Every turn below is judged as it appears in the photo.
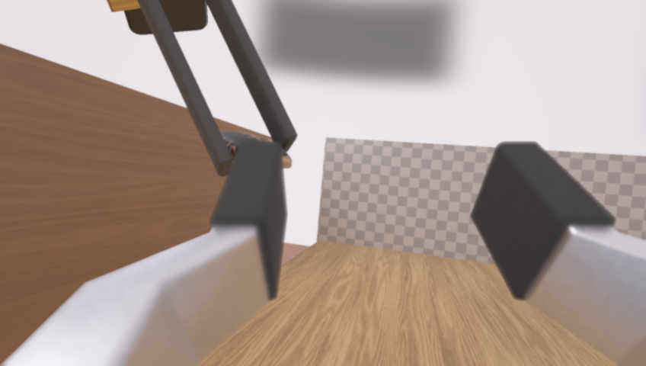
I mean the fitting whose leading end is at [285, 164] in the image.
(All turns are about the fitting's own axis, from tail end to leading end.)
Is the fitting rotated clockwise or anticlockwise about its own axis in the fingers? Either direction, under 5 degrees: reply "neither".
Clockwise
